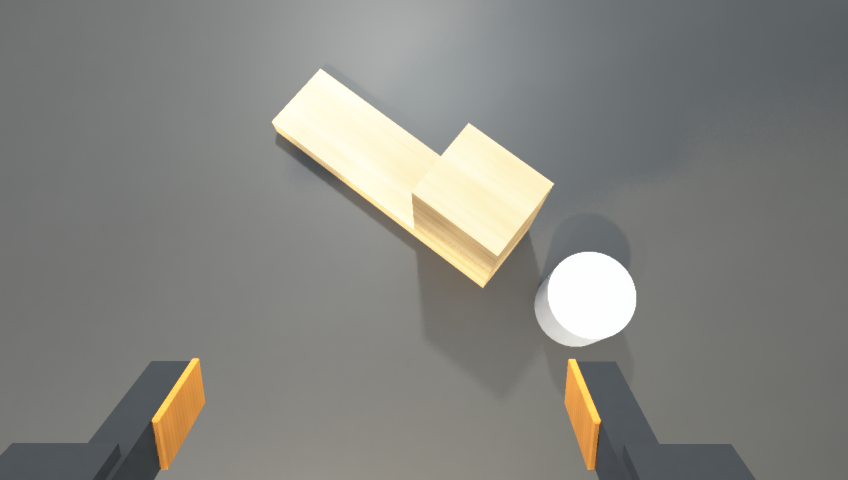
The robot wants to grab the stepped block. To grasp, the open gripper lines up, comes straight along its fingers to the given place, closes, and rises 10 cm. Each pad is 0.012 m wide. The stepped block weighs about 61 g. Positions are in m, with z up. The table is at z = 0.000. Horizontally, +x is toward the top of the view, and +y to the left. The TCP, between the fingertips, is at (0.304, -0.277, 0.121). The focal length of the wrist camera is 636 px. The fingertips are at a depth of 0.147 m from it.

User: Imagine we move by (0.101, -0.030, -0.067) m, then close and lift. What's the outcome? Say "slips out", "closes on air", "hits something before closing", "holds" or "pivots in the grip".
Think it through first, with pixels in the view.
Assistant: Open fingertips: (367, 111) and (592, 111)
Their height above the table: 0.054 m
Way in: clear.
The fingers overlap it by 0.011 m from their tips.
They meet a corner or a slope.
That's too steep for friction to hold.
Answer: slips out
